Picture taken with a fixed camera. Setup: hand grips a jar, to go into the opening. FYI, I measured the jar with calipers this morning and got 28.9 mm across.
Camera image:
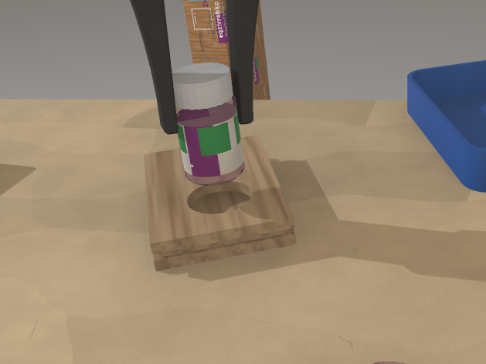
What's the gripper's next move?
It's lined up and straight, so guide it straight in.
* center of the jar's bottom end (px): (215, 173)
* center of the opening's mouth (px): (219, 196)
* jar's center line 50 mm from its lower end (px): (199, 75)
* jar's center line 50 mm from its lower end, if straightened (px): (199, 75)
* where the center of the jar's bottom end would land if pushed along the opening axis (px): (219, 196)
